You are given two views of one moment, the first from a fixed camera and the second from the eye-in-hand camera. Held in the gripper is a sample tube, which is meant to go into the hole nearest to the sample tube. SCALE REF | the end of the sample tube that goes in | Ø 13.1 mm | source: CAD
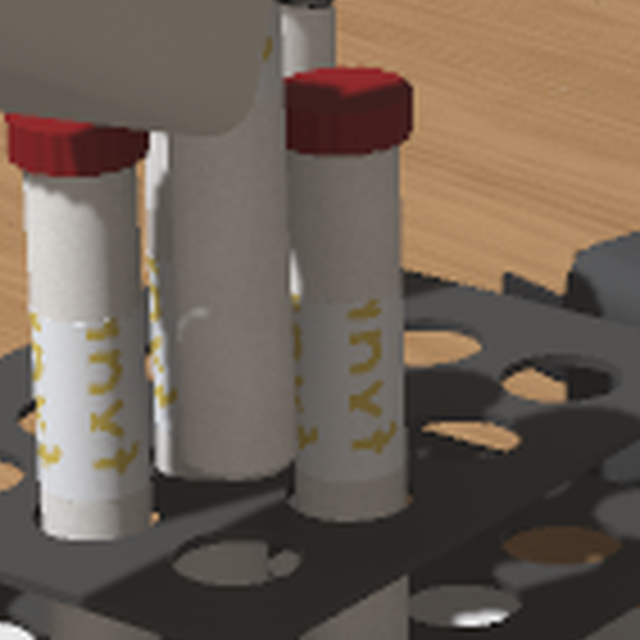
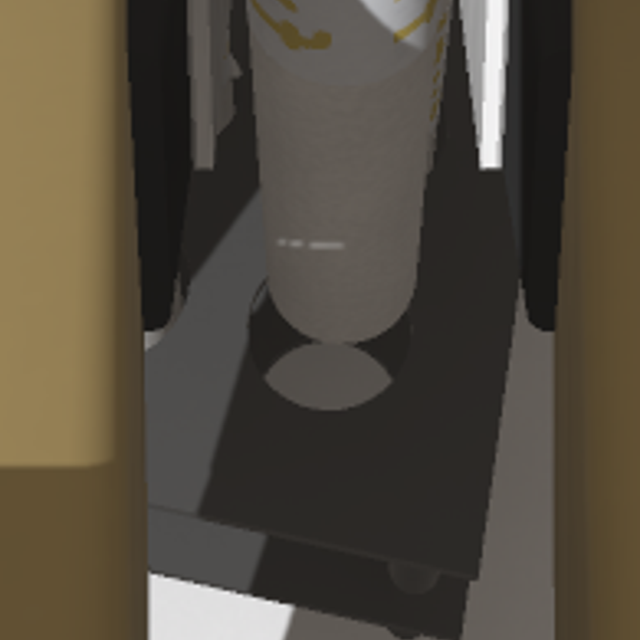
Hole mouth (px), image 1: [237, 556]
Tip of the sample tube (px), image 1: [240, 459]
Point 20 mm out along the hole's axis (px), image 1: [231, 397]
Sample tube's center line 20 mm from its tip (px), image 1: [233, 296]
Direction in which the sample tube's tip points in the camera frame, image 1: [0.07, 0.90, 0.44]
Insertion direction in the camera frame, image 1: [0.07, 0.89, 0.45]
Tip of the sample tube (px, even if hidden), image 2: [341, 274]
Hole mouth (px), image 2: [329, 326]
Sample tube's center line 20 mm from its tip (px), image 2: [342, 169]
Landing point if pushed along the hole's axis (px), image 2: [339, 329]
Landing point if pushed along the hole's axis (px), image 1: [243, 559]
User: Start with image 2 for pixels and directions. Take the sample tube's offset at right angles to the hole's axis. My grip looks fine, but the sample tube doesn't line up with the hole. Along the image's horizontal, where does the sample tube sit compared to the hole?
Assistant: To the right of it.
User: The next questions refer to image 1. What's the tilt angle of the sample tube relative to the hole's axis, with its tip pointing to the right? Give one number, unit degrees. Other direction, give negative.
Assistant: 0
